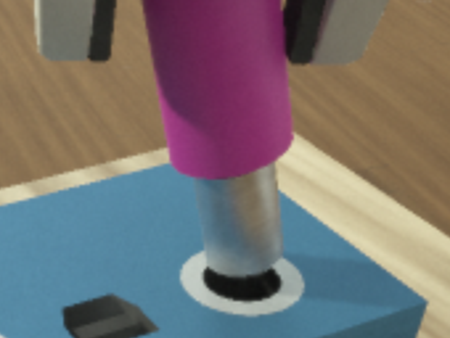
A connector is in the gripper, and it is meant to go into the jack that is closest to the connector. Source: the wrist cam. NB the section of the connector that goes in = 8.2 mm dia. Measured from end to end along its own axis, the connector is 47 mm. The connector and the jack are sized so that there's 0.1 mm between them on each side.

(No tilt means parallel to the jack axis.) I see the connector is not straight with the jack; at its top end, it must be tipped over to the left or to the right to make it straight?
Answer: It must be tipped to the right.
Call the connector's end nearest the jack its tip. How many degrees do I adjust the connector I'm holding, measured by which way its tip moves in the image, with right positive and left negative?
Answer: -14°
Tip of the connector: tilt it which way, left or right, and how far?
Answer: 14° to the left
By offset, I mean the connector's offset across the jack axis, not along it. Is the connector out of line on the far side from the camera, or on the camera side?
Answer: On the far side from the camera, 2.0 mm.
